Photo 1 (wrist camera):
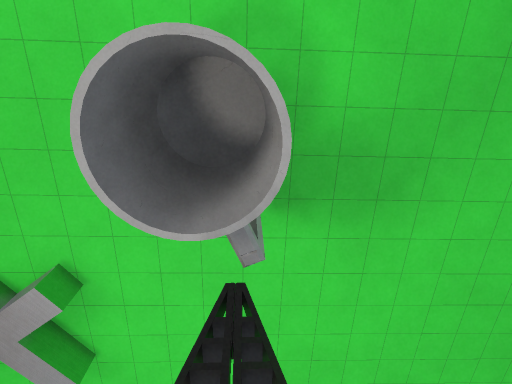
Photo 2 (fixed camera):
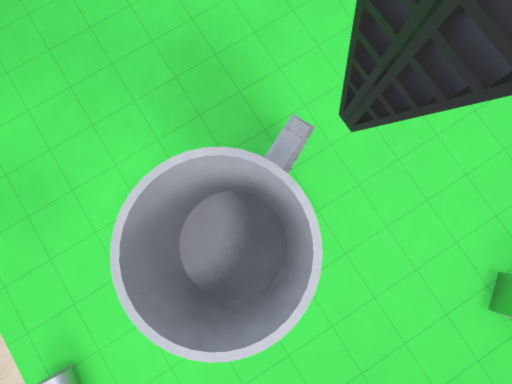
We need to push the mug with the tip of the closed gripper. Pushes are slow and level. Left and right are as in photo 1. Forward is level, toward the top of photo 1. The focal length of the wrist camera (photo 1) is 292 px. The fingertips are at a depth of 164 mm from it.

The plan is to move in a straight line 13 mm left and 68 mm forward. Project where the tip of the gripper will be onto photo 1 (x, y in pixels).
(204, 174)

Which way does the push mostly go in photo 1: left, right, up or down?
up

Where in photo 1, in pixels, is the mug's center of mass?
(208, 133)

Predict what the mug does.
It slides along with almost no turn.

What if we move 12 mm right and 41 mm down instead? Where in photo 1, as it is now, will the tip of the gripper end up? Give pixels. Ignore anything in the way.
(255, 249)

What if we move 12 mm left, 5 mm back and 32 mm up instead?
(208, 344)

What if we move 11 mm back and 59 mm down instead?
(238, 248)

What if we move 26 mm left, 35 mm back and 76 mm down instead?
(208, 263)

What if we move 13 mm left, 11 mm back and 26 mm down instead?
(217, 276)

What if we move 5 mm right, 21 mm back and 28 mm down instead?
(244, 288)

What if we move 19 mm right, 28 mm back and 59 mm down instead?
(263, 267)
